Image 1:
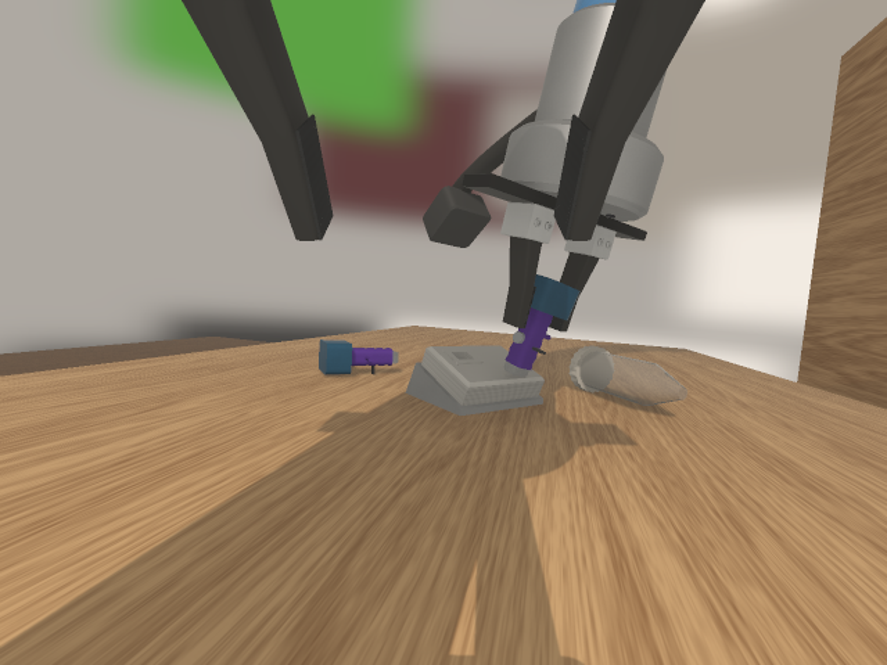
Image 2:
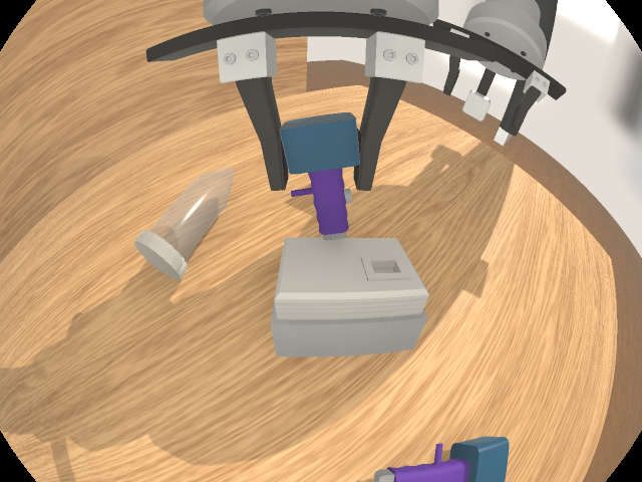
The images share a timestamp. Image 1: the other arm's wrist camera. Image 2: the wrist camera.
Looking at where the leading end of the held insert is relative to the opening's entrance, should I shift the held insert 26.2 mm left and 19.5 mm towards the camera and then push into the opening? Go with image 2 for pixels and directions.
Not yet. That move goes the wrong way. Tilt the held insert's rear end 8° right and 10° away from the camera, pivoting on its tip. Turn it 2° counterclockwise, as seen from its rear end. Shift the held insert 26.2 mm right and 19.5 mm towards the camera. Then guide it straight in.
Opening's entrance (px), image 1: [462, 355]
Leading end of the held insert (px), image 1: [514, 373]
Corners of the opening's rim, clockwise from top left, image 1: [450, 352], [466, 351], [475, 359], [459, 359]
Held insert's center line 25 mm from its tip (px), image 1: [530, 334]
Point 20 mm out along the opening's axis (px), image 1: [472, 326]
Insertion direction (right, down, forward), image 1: [-0.28, 0.89, 0.35]
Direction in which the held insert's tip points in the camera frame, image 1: [-0.35, 0.93, 0.15]
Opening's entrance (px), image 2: [385, 266]
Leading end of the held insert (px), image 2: [334, 234]
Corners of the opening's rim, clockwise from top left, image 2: [369, 260], [395, 260], [401, 272], [374, 273]
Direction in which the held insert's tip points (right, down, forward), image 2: [0.15, 0.77, 0.62]
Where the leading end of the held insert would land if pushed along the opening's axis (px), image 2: [334, 237]
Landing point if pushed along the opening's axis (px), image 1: [513, 375]
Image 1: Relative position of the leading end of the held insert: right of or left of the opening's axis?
Right
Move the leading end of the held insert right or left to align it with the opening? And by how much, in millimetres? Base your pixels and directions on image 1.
Left, 32.6 mm
